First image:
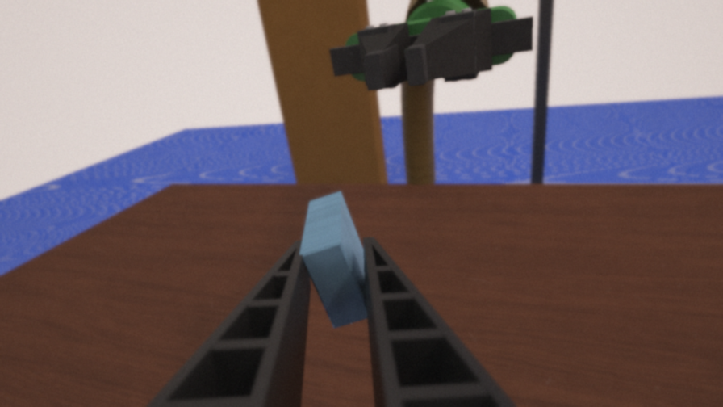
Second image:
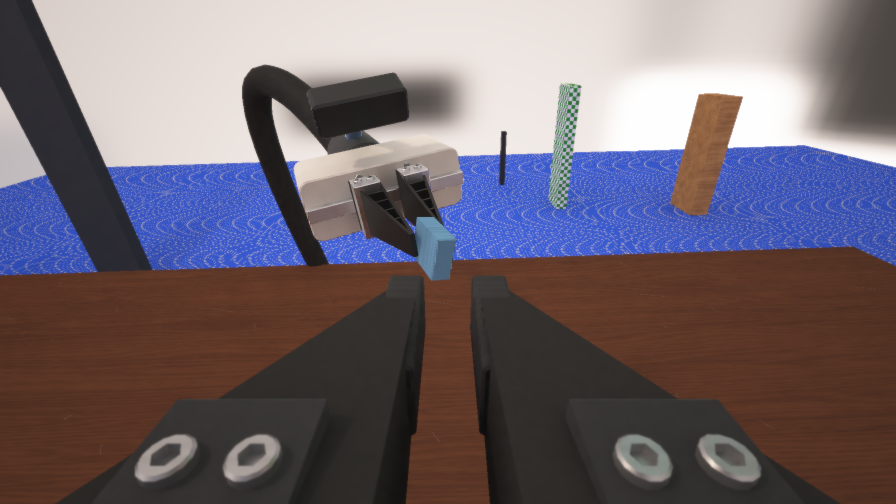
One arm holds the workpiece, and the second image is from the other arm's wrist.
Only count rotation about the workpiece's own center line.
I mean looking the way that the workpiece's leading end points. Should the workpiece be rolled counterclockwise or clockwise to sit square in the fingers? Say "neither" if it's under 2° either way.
clockwise

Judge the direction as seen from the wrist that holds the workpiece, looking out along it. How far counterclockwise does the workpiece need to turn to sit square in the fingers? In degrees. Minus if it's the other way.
-17

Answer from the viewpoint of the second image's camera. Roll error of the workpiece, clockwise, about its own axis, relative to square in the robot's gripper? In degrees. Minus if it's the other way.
17
